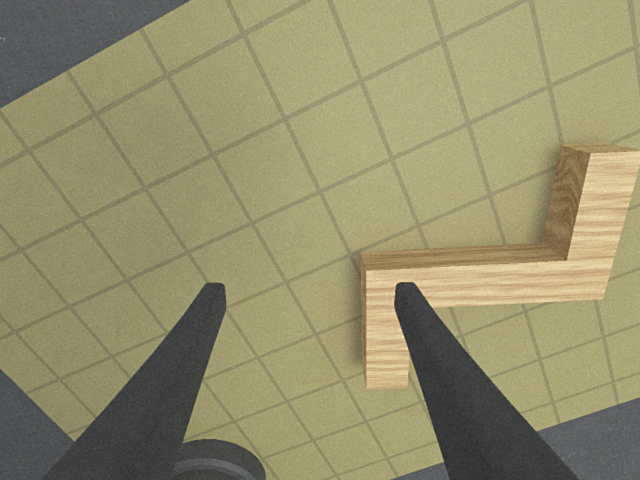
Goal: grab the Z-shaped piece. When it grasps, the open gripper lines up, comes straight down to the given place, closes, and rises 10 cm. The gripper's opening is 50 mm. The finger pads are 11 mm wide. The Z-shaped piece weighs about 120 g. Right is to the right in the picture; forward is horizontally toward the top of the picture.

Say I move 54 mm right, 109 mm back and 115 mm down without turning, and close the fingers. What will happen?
It's held firmly, and lifts cleanly.
